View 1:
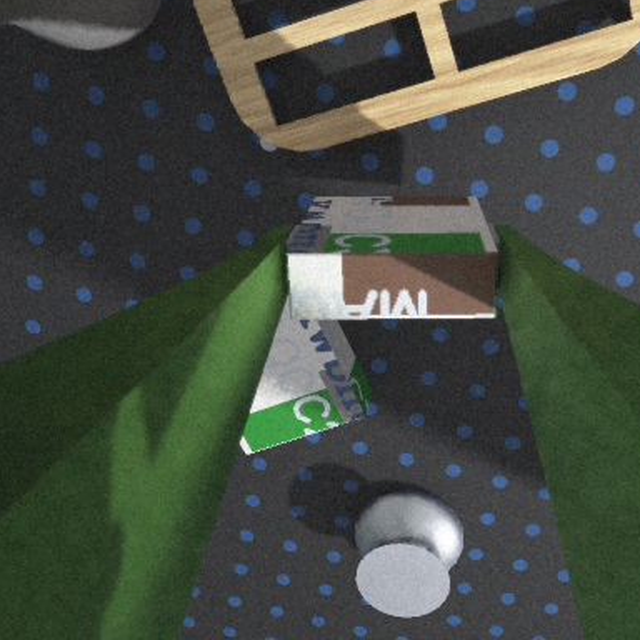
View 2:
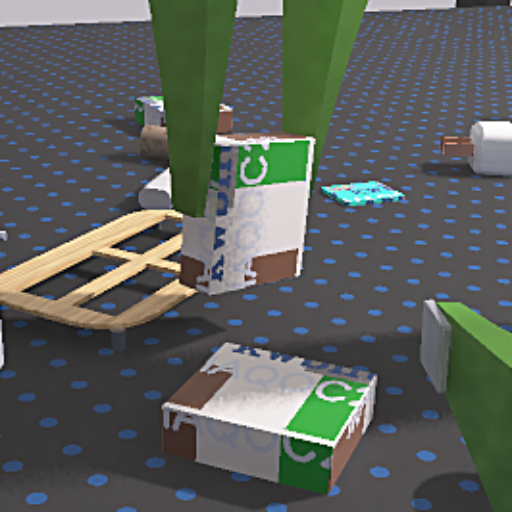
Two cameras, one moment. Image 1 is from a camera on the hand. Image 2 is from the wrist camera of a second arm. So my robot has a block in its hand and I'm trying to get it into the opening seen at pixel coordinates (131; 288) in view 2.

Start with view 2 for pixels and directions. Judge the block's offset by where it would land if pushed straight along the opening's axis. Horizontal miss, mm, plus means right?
35 mm

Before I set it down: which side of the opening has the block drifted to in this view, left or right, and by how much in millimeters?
Right, 35 millimeters

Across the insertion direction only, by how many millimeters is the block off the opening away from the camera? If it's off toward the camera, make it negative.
-17 mm

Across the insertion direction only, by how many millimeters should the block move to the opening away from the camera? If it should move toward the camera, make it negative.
+17 mm

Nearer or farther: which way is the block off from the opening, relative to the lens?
Nearer

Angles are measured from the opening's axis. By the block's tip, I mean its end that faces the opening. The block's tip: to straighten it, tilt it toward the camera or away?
Away, by 5°.

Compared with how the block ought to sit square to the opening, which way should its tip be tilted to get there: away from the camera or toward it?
Away from the camera

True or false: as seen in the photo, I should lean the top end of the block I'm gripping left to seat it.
True

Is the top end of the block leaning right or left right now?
Right

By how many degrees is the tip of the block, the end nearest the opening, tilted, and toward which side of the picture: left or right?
3° to the left
